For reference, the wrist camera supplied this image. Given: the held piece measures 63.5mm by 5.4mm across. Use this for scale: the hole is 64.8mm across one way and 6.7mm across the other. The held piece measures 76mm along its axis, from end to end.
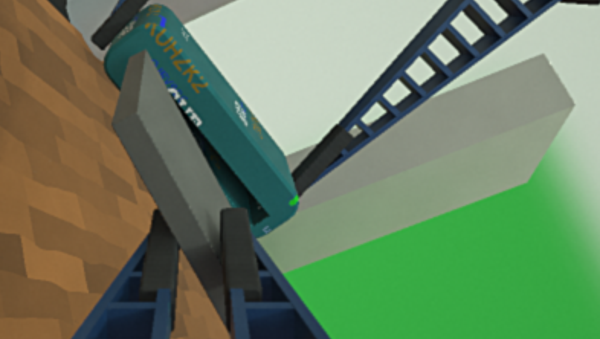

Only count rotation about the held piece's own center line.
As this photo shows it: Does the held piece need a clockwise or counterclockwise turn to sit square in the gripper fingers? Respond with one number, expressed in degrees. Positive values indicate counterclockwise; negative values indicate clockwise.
-27
